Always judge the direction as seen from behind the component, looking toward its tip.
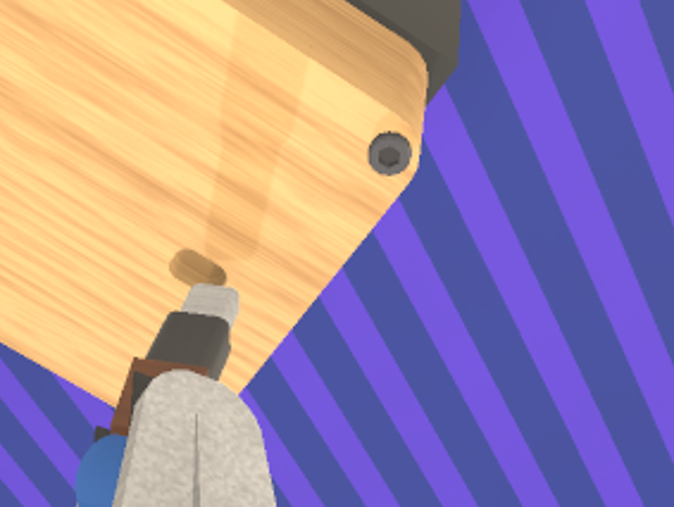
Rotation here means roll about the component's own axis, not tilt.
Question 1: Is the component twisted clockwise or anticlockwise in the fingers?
anticlockwise
